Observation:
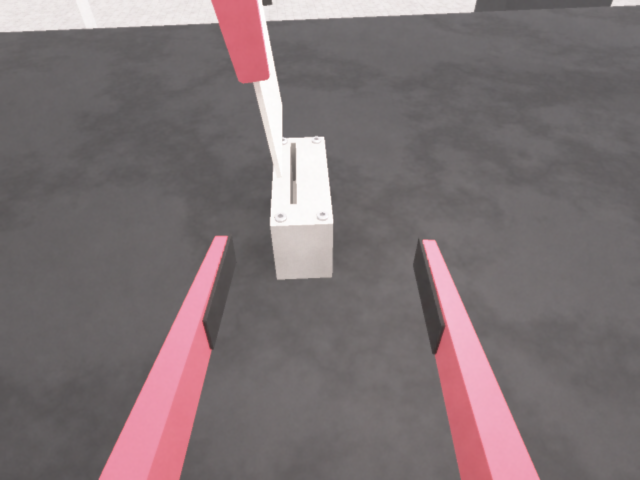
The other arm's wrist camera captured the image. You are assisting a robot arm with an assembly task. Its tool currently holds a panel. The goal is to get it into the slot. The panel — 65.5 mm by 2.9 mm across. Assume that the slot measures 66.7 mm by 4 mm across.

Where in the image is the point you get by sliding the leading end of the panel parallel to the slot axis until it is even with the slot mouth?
[282, 168]
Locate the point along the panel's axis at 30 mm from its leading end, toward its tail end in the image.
[270, 95]
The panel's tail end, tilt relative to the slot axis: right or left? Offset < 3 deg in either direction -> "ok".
Left
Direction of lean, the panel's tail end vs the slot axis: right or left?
Left
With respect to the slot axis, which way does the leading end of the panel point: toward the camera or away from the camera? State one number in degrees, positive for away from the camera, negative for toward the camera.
8
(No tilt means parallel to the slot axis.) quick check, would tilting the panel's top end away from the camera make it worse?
no
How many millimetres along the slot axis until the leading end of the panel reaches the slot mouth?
21 mm
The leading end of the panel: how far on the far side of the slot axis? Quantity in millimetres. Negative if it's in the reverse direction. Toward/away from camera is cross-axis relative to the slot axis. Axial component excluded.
3
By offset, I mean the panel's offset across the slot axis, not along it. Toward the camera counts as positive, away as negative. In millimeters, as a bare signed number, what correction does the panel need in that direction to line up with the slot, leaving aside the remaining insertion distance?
3
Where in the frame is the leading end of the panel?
[279, 139]
